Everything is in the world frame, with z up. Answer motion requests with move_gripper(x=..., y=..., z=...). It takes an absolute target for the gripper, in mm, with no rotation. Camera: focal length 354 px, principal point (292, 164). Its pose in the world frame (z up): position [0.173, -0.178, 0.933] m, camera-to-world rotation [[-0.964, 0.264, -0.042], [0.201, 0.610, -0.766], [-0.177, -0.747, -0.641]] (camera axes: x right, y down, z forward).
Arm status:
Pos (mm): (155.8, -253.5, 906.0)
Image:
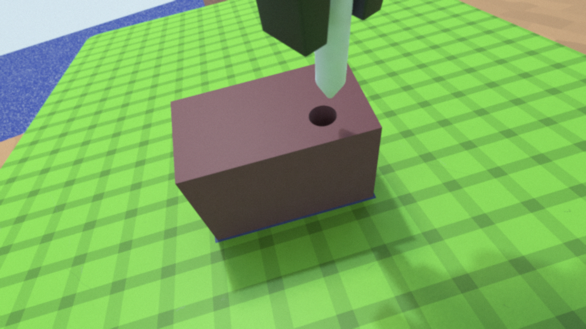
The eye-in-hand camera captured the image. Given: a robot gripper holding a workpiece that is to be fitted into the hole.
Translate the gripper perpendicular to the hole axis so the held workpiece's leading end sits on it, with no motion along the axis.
move_gripper(x=158.0, y=-255.2, z=906.4)
